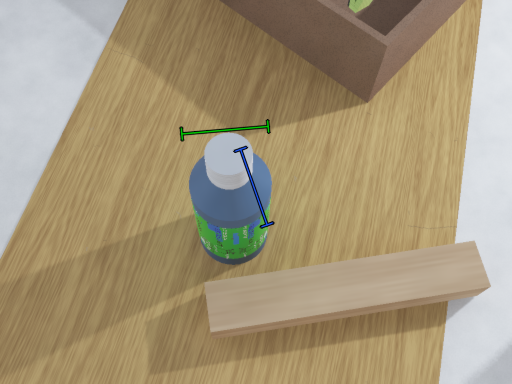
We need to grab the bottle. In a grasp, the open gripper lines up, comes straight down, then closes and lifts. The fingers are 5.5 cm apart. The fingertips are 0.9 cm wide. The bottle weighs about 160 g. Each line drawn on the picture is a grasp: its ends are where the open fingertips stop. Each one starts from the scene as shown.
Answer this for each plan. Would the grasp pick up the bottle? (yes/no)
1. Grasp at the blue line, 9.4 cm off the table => no
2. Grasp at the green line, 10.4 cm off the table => no
